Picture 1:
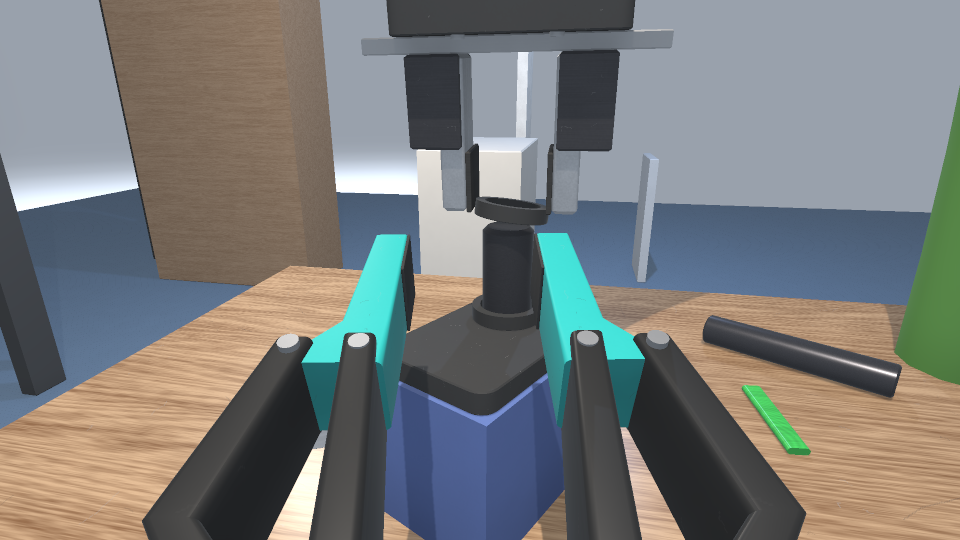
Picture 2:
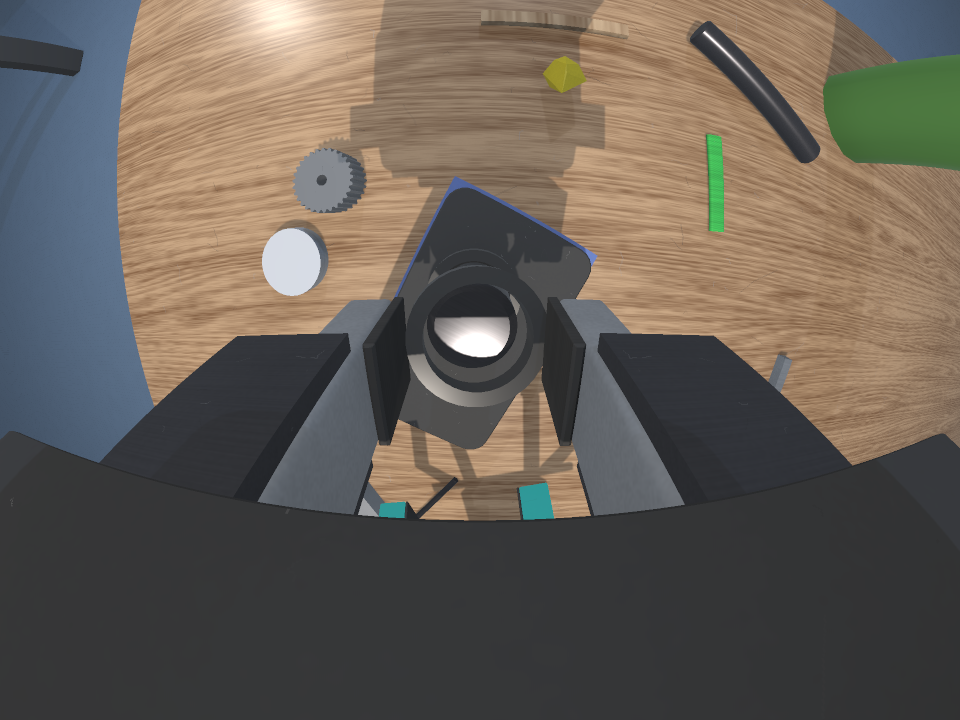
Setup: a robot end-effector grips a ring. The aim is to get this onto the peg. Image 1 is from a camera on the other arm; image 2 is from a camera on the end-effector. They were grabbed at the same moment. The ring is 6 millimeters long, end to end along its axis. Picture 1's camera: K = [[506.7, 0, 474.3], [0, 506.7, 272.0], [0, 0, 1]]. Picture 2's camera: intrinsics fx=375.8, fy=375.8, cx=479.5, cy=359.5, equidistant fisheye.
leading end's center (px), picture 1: [510, 217]
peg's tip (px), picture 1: [508, 225]
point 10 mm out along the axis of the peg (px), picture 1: [508, 202]
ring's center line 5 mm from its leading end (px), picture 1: [512, 206]
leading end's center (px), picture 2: [475, 333]
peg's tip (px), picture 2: [472, 328]
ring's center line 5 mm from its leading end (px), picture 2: [478, 338]
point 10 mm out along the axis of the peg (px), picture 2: [471, 342]
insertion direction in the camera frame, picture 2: [-0.01, -0.37, 0.93]
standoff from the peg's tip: 3 mm
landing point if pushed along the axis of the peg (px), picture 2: [475, 328]
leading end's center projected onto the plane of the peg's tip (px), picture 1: [510, 225]
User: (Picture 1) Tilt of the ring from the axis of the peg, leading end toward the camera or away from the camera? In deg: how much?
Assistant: toward, 4°
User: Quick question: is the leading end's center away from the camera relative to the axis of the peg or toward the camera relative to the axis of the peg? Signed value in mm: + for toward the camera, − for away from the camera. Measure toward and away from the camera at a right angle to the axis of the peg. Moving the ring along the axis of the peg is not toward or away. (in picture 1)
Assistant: 0
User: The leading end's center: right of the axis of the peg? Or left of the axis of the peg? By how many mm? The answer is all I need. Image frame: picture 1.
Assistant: right, 1 mm
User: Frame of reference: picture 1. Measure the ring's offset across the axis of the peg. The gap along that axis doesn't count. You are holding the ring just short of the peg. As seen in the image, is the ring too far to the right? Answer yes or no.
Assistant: Yes
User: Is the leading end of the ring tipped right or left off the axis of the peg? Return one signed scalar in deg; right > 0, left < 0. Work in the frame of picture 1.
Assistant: -7
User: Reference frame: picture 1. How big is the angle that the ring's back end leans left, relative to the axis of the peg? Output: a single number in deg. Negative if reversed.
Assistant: -7
